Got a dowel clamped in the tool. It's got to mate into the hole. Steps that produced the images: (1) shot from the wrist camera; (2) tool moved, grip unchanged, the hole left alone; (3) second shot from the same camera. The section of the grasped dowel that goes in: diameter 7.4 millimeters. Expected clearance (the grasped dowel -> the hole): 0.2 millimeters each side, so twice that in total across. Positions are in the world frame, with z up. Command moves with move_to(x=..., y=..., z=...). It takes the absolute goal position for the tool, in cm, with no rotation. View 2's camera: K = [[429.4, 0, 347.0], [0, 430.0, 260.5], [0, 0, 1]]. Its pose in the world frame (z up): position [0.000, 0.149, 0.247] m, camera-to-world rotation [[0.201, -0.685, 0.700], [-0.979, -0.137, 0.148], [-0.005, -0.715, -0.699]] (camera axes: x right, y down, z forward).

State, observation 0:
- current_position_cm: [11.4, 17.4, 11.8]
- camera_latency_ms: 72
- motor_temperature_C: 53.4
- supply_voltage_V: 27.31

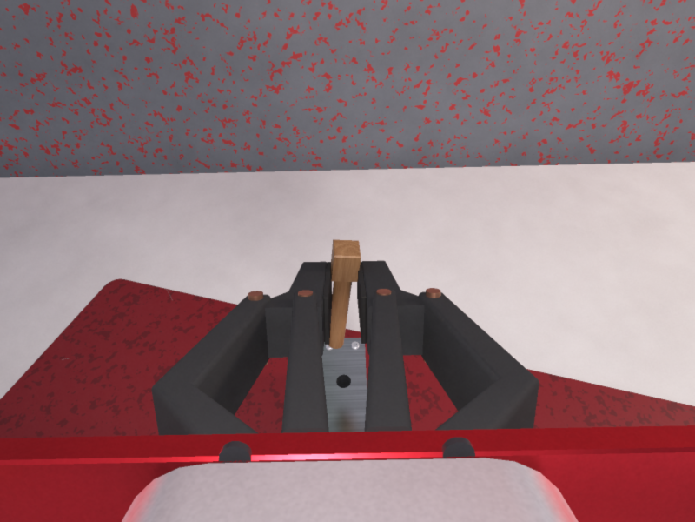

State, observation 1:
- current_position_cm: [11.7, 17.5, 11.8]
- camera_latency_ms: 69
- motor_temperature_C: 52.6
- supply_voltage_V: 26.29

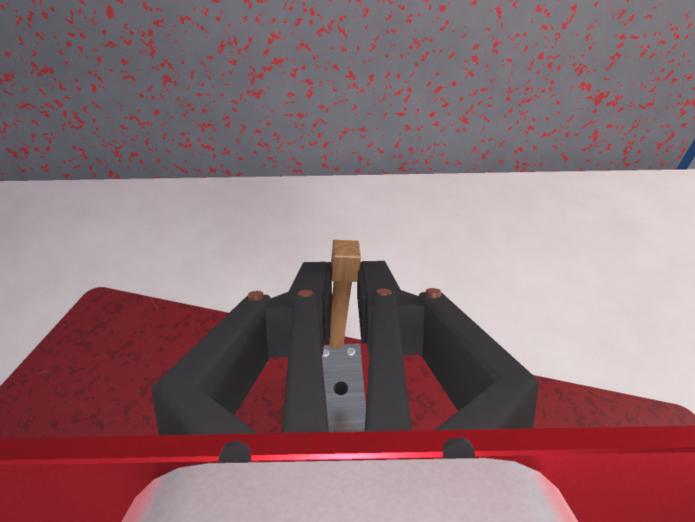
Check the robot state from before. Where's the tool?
[11.7, 17.5, 11.8]

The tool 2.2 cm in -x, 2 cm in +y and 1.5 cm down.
move_to(x=9.5, y=19.5, z=10.3)

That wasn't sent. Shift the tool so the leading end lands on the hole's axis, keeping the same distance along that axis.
move_to(x=11.5, y=17.3, z=11.8)

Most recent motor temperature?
52.6 C
